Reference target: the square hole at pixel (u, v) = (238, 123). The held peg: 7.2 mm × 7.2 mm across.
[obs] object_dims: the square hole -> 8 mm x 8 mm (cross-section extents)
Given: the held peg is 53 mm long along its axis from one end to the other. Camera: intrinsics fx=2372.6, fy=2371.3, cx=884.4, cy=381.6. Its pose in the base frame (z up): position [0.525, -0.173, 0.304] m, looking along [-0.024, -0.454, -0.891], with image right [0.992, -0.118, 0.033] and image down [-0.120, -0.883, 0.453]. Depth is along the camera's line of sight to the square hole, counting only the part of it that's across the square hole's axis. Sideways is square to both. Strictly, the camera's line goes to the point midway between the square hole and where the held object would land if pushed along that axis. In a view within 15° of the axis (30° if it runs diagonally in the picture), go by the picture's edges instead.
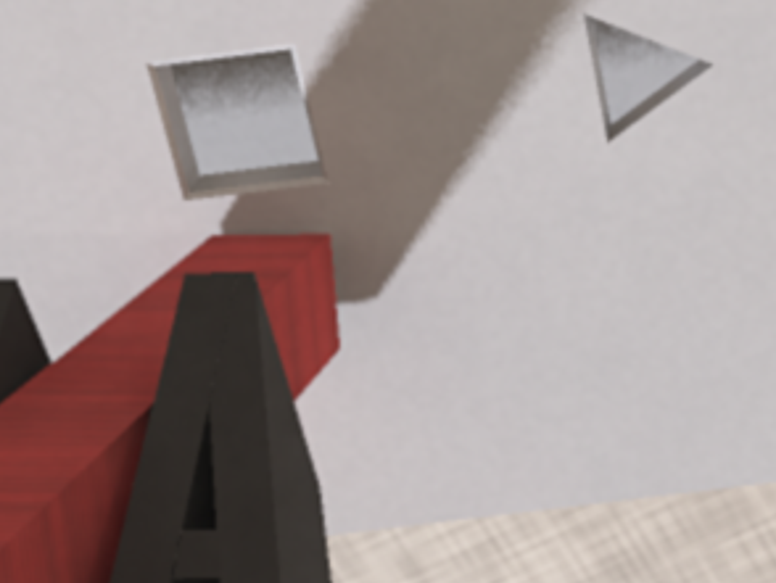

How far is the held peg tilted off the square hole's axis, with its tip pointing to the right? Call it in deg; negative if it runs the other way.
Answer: +8
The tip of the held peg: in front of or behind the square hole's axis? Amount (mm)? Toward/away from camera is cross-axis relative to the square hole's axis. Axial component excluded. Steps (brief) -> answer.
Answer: Tip at [278, 290], square hole at [238, 123]
Gap along the axis ≈ 0.9 mm
Pushed straight in, it lands at [281, 284]
Its miss has a component of 124.3 px away from the viewer
Scale that way ≈ 15.03 px/mm
Offset = 124.3 / 15.03 = 8.3 mm
So: behind, 8.3 mm
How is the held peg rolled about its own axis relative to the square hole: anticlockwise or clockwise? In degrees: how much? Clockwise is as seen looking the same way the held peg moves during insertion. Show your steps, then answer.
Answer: Across its tip, its midline runs from [273, 239] to [283, 341]
Matched to the square hole, that would run from [268, 239] to [288, 340]
So it's rolled about 6° clockwise
So: clockwise, 6°
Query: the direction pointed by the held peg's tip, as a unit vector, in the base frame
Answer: [0.04, -0.17, -0.98]
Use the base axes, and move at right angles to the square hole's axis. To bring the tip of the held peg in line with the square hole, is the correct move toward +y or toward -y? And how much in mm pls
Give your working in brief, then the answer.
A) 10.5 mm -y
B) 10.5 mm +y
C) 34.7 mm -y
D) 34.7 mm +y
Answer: Move to the right ≈ -6.5 mm, along [0.79, -0.61, 0.00]
Move away from the viewer ≈ -8.3 mm, along [-0.61, -0.79, 0.00]
y: -6.5 × -0.61 + -8.3 × -0.79 = 10.5 mm
So: B
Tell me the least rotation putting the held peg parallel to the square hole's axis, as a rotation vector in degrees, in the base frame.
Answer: [10, 2, 0]
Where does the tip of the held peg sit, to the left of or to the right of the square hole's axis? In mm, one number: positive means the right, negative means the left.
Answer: +6.5
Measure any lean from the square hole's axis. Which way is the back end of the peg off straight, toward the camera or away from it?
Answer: Toward the camera, by 7°.
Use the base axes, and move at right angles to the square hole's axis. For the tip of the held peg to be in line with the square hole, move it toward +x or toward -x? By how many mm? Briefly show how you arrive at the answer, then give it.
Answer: Move to the right ≈ -6.5 mm, along [0.79, -0.61, 0.00]
Move away from the viewer ≈ -8.3 mm, along [-0.61, -0.79, 0.00]
x: -6.5 × 0.79 + -8.3 × -0.61 = -0.1 mm
So: -x, 0.1 mm
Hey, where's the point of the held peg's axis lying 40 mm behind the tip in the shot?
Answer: [35, 524]
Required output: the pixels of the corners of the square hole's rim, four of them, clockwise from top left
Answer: [153, 67], [289, 50], [321, 178], [188, 194]
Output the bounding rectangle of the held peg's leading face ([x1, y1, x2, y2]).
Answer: [220, 238, 335, 341]
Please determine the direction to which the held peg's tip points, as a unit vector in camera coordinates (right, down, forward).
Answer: [0.03, -0.30, 0.95]
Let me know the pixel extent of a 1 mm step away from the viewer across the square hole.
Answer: 15.4
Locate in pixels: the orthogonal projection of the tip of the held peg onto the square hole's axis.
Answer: [235, 129]
